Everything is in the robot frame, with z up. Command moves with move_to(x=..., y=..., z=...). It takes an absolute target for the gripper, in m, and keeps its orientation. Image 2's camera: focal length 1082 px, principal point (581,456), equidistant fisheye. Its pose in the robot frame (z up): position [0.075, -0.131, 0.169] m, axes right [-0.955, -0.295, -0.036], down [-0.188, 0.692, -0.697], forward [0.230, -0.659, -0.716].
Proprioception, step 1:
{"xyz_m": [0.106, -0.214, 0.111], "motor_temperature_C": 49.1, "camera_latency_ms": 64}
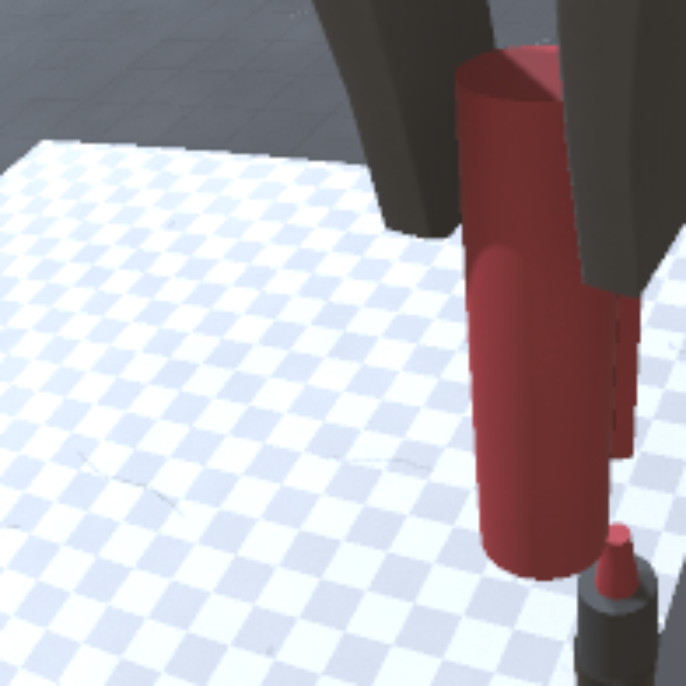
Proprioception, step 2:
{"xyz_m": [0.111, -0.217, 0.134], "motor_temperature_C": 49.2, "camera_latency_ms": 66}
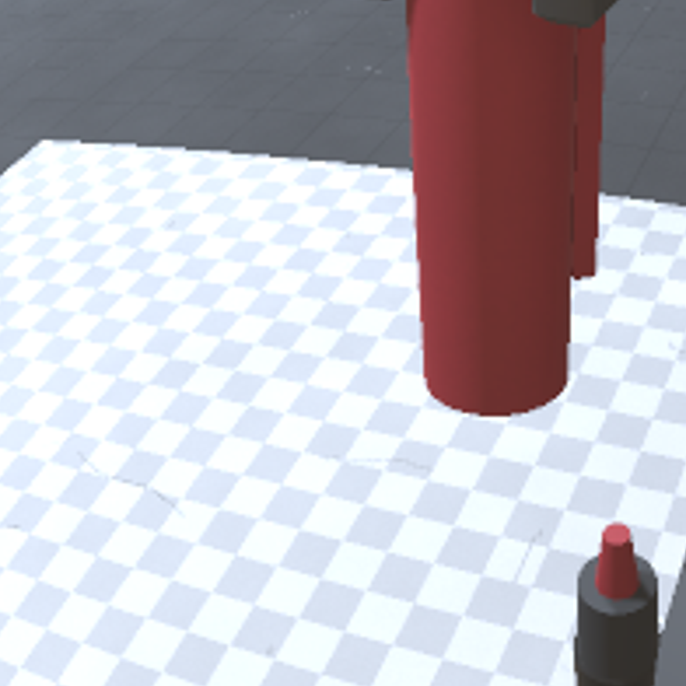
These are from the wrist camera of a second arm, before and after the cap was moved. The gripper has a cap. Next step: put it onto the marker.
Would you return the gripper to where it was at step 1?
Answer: move_to(x=0.106, y=-0.214, z=0.111)
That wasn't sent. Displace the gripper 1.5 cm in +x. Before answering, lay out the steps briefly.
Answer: Now at [0.111, -0.217, 0.134]
Move by [0.015, 0.000, 0.000]
x: 0.111 + 0.015 = 0.126
y: -0.217 + 0.000 = -0.217
z: 0.134 + 0.000 = 0.134
Answer: move_to(x=0.126, y=-0.217, z=0.134)
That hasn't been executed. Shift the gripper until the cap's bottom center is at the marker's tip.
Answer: move_to(x=0.101, y=-0.226, z=0.102)
